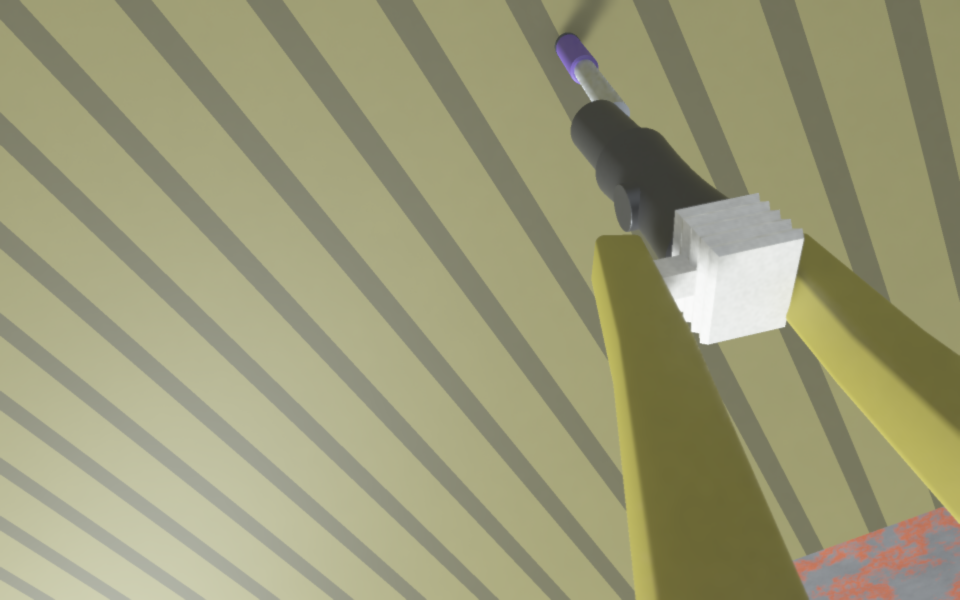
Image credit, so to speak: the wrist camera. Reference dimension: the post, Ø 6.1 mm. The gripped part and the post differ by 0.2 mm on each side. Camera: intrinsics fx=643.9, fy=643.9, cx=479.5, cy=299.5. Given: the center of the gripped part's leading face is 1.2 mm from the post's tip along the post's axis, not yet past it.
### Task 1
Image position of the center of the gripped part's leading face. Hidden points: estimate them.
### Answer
x=596, y=126

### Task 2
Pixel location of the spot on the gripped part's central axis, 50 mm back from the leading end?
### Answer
x=697, y=233

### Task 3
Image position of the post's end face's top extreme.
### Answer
x=618, y=101

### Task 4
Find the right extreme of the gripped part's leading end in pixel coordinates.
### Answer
x=622, y=124

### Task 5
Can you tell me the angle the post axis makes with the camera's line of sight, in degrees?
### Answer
21°

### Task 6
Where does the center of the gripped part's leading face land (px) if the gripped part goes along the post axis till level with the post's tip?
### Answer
x=595, y=124

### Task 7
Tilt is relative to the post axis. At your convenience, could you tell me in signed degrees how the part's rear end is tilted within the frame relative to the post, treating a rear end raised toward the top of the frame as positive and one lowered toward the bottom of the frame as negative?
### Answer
-4°

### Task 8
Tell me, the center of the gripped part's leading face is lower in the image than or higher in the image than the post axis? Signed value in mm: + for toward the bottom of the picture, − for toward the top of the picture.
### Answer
2.2

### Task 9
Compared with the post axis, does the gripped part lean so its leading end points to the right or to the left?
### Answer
Left

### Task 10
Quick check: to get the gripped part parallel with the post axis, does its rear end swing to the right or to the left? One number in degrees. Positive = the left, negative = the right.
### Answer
10
